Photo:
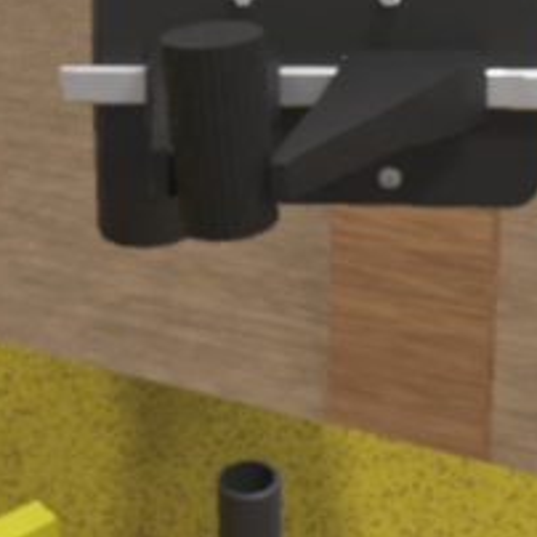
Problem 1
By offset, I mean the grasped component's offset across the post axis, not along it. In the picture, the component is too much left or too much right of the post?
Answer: Too much left
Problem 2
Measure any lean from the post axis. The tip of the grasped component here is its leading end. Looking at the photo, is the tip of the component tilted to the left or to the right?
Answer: To the right.
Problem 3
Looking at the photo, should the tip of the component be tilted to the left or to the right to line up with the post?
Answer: To the left.
